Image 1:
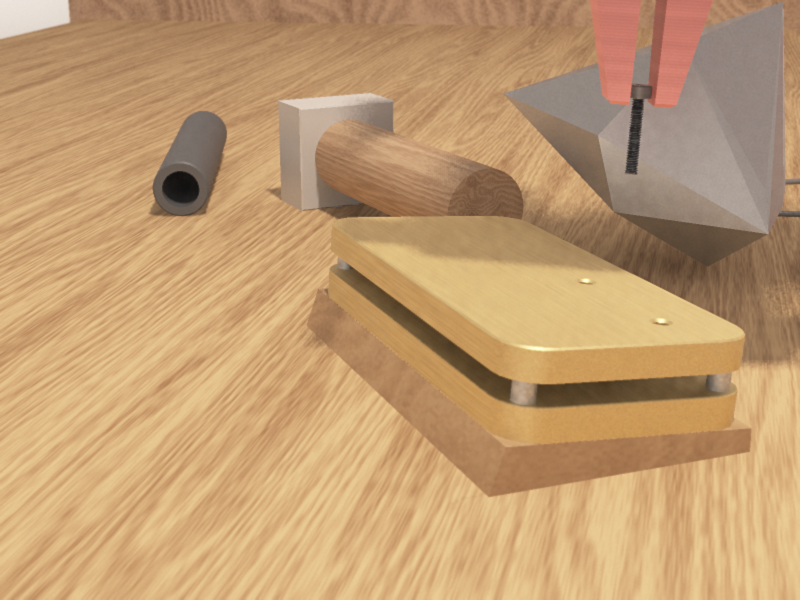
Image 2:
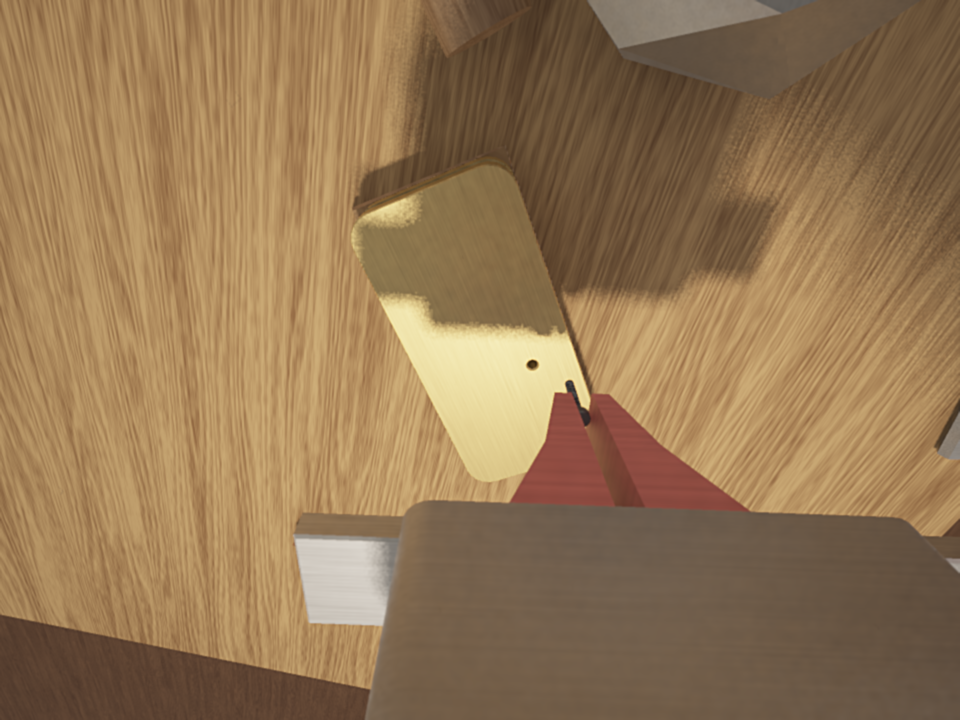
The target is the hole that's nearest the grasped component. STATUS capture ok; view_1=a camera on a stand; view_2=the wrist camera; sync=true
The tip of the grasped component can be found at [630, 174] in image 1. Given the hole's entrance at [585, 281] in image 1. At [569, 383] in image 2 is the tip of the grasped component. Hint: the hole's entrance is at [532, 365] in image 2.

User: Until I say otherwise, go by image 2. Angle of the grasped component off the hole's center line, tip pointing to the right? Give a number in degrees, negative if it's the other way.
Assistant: 0

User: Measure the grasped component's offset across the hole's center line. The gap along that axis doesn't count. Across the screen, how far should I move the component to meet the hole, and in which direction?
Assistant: 10.2 mm to the left

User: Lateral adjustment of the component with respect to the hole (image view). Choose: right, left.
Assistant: Left

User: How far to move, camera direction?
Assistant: 4.3 mm away from the camera.

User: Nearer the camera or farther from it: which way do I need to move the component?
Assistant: Farther from it.
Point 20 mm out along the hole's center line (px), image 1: [595, 195]
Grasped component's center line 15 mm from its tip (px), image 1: [637, 108]
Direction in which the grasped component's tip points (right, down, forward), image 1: [-0.06, 0.97, 0.24]
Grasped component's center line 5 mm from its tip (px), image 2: [571, 391]
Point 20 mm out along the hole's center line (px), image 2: [538, 395]
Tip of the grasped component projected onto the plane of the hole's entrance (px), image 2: [558, 347]
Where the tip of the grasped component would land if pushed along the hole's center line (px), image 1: [619, 276]
